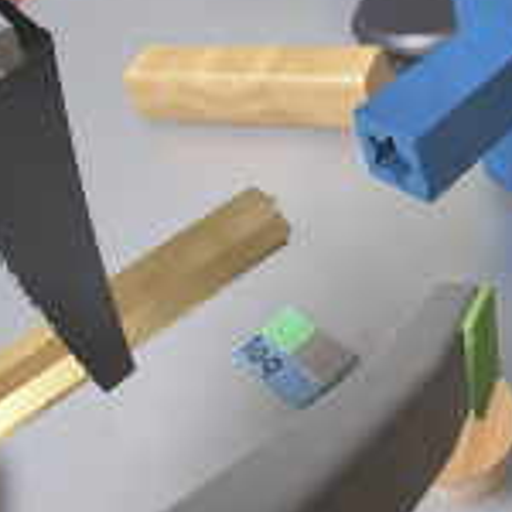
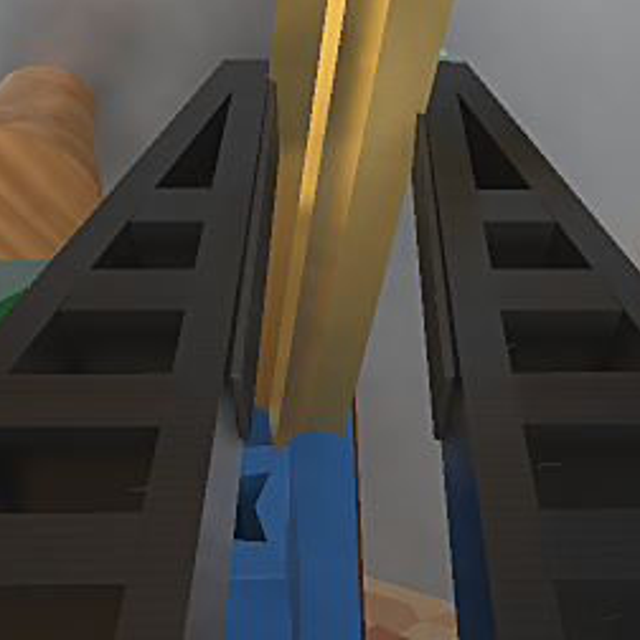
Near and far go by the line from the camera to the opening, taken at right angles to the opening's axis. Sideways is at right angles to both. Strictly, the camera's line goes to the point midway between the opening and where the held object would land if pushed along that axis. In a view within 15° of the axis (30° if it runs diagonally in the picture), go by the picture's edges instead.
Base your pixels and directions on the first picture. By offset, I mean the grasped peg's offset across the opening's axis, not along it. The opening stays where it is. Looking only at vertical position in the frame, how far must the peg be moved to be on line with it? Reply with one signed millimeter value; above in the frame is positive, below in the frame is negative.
-8 mm
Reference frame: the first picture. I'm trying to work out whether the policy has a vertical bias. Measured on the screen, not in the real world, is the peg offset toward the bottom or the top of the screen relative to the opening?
Top
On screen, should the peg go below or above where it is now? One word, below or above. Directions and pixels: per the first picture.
below
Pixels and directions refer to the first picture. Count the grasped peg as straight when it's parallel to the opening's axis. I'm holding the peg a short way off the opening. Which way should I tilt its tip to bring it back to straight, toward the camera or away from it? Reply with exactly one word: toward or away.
away
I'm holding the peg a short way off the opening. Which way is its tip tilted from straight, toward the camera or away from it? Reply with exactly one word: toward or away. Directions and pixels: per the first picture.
toward
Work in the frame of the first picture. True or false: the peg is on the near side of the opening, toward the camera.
False
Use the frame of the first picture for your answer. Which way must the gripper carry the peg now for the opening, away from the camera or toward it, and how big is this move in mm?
Toward the camera, 11 mm.
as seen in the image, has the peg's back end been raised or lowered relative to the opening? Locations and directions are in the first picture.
it's been raised.
